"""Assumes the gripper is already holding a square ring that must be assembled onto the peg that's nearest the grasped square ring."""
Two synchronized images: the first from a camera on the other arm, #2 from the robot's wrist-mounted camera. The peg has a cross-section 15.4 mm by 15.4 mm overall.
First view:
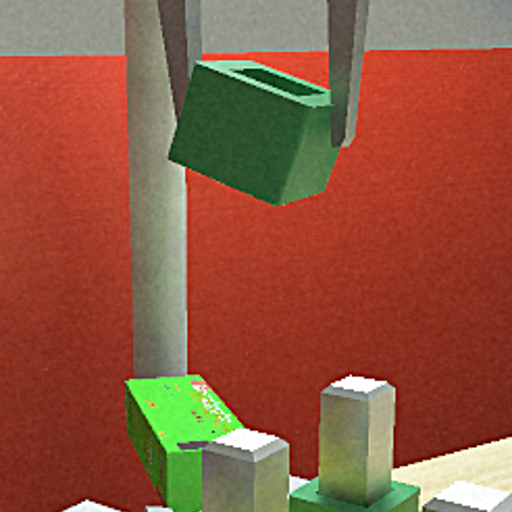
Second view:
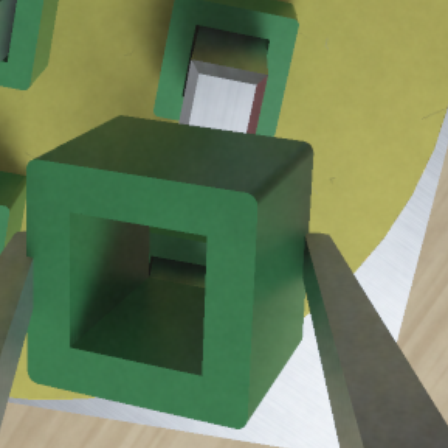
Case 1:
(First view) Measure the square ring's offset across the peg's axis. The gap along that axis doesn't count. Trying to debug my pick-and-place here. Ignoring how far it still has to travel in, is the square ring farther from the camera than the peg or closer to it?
Closer
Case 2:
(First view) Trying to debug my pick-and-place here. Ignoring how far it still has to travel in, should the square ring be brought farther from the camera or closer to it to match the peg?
Farther
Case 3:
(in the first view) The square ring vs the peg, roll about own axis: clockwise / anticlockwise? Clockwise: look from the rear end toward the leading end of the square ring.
Anticlockwise
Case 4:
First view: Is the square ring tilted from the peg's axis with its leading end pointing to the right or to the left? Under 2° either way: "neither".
Left
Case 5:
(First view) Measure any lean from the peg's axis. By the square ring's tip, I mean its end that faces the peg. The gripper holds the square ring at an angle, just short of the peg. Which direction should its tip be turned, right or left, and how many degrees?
Right, 17.9 degrees
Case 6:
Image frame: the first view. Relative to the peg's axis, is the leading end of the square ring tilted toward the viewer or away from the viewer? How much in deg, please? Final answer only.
Away, 9.2°
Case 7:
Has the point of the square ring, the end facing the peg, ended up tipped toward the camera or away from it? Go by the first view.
Away from it
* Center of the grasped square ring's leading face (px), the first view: (247, 175)
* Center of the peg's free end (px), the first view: (245, 439)
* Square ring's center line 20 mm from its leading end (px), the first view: (275, 89)
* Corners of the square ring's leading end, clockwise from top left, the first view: (164, 158), (222, 148), (325, 191), (276, 207)
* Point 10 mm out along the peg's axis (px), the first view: (246, 400)
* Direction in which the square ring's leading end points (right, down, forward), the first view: [-0.26, 0.86, 0.43]
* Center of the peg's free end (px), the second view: (222, 107)
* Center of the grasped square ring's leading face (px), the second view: (207, 229)
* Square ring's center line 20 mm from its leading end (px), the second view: (142, 287)
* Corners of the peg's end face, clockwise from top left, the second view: (198, 73), (256, 85), (244, 139), (187, 128)
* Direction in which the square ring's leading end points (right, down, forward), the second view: [0.30, -0.20, 0.93]
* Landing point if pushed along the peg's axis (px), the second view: (220, 104)
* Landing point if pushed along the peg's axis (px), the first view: (246, 439)
